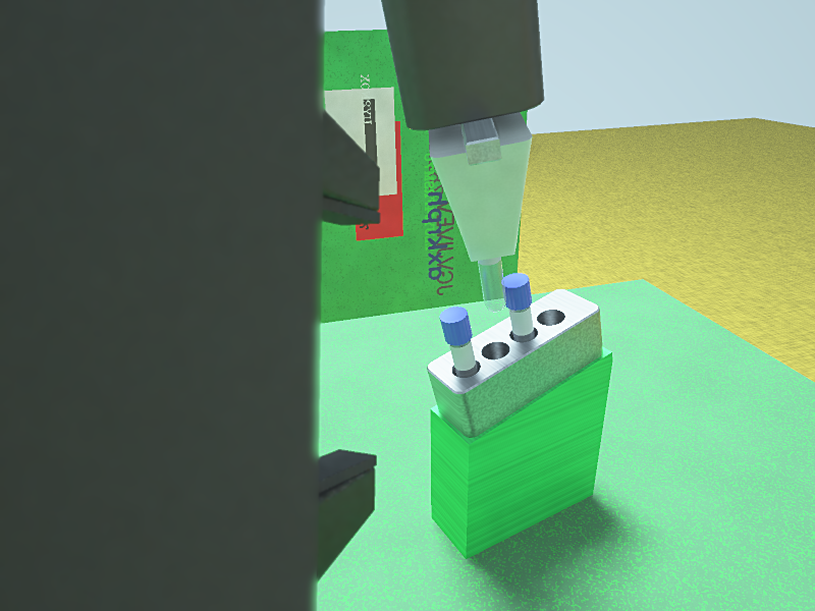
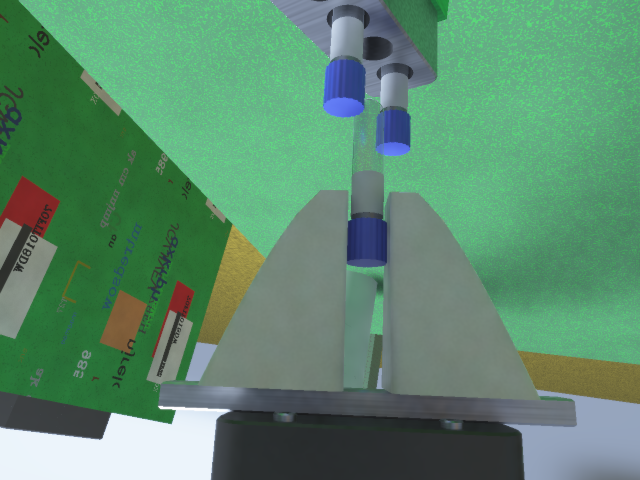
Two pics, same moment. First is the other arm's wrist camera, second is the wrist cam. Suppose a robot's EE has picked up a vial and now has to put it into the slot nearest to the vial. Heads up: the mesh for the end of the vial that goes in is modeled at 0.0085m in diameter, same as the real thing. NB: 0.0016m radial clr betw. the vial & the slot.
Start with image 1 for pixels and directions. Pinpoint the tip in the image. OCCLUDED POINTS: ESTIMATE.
(496, 309)
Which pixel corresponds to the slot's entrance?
(495, 350)
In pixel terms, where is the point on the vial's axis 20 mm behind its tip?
(490, 265)
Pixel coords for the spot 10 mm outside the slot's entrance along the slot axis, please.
(491, 330)
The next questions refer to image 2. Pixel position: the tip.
(369, 100)
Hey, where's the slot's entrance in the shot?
(373, 49)
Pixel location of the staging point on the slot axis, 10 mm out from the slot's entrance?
(372, 79)
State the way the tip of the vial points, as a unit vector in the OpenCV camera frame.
[0.04, -0.97, 0.25]
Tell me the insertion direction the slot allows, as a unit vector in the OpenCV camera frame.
[0.06, -0.97, 0.22]
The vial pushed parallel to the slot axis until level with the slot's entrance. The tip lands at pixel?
(371, 41)
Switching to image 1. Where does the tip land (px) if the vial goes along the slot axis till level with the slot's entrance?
(503, 347)
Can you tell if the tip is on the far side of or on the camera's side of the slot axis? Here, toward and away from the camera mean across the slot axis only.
far side
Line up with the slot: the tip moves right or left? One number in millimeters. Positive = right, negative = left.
-3
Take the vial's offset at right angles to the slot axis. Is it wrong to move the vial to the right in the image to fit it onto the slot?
Yes
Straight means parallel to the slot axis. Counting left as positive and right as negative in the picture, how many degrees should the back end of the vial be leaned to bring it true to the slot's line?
2.1°
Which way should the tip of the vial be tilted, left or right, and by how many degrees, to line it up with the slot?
Right, 2.1 degrees
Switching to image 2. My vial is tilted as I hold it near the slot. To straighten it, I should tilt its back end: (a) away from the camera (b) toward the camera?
a
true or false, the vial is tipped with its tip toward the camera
false
